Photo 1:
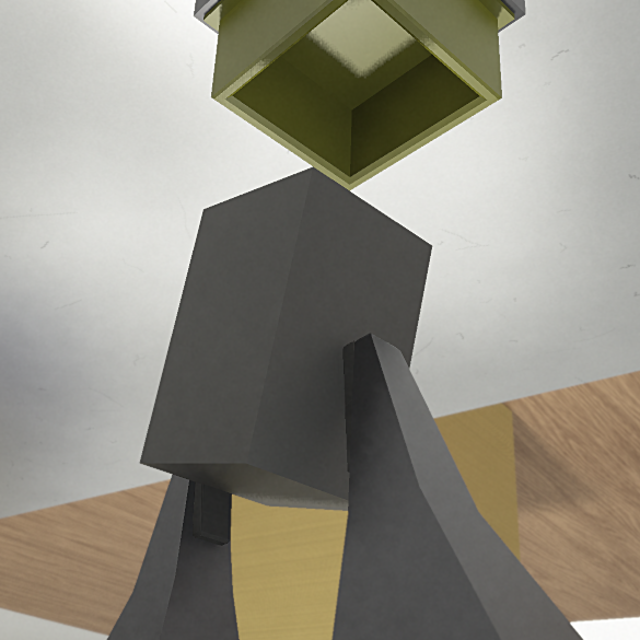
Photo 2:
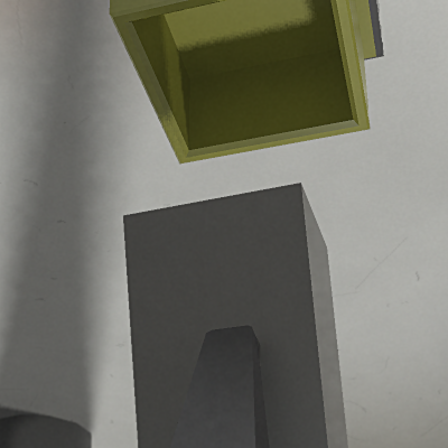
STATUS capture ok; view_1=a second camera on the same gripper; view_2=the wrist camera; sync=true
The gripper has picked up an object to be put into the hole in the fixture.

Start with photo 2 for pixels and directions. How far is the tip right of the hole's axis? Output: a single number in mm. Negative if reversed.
-3
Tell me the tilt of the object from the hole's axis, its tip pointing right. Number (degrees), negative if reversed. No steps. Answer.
-4
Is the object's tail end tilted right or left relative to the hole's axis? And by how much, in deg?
4° right
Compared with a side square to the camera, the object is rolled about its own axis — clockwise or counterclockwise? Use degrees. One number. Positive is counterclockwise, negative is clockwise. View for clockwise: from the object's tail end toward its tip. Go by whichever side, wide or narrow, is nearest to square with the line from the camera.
12
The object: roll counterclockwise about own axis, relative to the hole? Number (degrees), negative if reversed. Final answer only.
0
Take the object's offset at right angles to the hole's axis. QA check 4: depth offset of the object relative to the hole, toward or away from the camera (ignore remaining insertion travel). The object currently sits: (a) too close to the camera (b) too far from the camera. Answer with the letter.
b
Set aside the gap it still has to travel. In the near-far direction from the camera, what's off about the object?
It's too far from the camera.
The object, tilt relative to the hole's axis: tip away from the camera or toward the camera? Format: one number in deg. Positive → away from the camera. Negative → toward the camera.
-13
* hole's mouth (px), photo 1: (354, 99)
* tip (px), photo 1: (315, 227)
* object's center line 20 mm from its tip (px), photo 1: (288, 352)
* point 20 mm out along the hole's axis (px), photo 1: (351, 200)
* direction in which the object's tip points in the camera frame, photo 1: [0.22, -0.95, 0.22]
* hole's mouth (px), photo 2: (249, 77)
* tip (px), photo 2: (232, 232)
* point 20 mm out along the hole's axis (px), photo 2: (252, 183)
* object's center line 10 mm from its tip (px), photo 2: (237, 298)
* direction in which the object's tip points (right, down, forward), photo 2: [-0.08, -0.98, 0.17]
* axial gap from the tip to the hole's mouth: 25 mm
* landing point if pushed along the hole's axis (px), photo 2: (230, 98)
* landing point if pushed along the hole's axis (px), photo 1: (321, 97)
